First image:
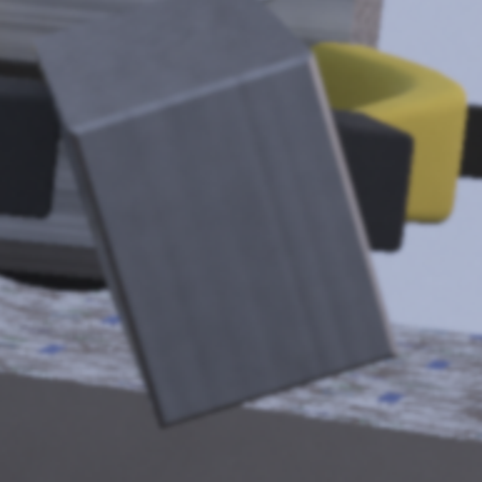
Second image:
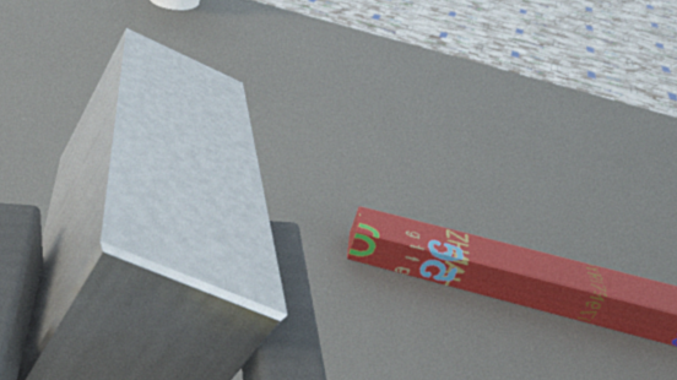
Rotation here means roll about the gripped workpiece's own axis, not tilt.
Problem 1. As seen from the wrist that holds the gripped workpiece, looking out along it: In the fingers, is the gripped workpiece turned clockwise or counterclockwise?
clockwise

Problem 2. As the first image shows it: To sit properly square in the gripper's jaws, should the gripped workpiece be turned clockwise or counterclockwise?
clockwise

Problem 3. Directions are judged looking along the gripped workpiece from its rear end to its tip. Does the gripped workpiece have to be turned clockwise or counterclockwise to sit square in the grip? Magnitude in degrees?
23° counterclockwise
